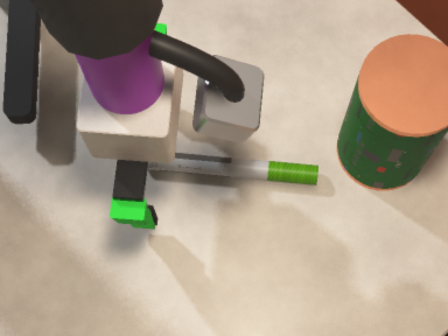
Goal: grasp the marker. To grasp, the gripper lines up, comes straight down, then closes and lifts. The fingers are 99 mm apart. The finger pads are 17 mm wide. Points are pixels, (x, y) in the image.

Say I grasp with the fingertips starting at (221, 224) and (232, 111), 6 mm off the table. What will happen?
It's held firmly, and lifts cleanly.
